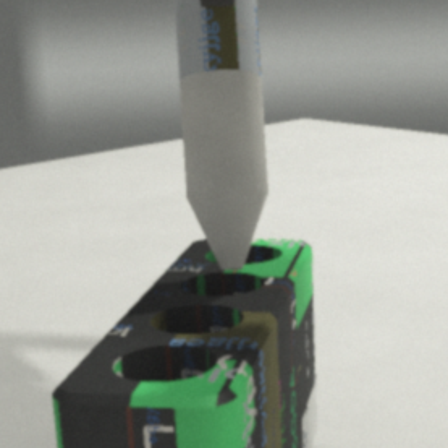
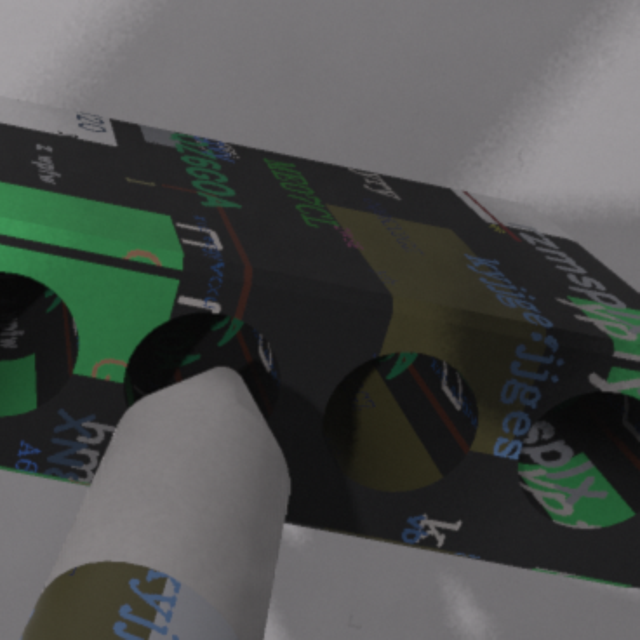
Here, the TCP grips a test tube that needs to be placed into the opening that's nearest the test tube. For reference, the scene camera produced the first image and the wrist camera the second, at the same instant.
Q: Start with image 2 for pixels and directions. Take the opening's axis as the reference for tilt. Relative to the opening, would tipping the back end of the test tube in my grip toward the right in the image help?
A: Yes
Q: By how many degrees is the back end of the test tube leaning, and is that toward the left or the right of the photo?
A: 19°, toward the left.
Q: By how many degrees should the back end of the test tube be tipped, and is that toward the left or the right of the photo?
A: 19°, toward the right.
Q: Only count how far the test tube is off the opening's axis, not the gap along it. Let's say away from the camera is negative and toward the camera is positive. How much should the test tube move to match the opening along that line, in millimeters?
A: -2 mm
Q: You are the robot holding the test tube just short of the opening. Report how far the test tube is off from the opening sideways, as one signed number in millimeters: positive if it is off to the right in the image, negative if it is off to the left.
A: +3 mm
